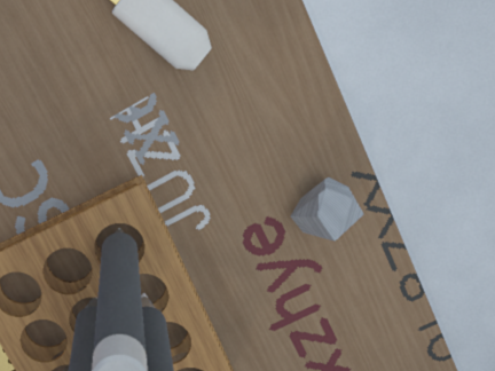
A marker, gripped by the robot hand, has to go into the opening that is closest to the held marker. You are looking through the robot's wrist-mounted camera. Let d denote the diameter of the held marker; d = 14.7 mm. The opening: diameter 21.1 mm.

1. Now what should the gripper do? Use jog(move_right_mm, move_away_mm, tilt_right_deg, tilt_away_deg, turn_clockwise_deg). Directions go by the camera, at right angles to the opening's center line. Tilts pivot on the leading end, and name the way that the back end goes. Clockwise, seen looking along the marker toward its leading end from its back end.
jog(0.0, 3.8, 0, 0, 0)
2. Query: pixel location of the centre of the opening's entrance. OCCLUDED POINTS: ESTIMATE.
(144, 296)
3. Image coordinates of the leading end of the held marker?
(143, 294)
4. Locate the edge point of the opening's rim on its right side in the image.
(168, 294)
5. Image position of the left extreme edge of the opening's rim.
(119, 299)
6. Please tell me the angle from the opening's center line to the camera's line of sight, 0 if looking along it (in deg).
21
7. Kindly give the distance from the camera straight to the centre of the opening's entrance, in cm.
30.2 cm
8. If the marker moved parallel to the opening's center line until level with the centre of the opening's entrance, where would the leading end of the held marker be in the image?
(143, 288)
